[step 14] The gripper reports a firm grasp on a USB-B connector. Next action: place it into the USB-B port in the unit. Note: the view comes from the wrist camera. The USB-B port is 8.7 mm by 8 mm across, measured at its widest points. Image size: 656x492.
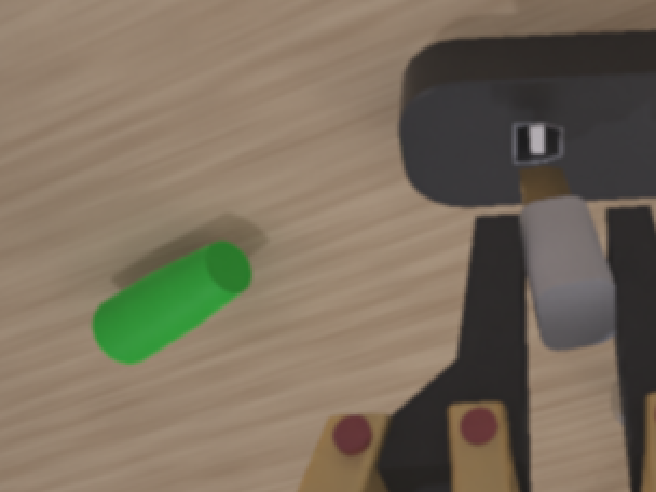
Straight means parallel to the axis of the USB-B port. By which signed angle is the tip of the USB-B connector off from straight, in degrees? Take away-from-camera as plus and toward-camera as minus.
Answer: +9°

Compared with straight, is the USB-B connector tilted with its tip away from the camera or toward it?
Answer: It's tilted with its tip away from the camera.

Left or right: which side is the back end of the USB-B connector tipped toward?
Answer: Right

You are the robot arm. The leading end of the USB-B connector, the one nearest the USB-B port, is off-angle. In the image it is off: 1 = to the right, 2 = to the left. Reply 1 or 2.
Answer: 2
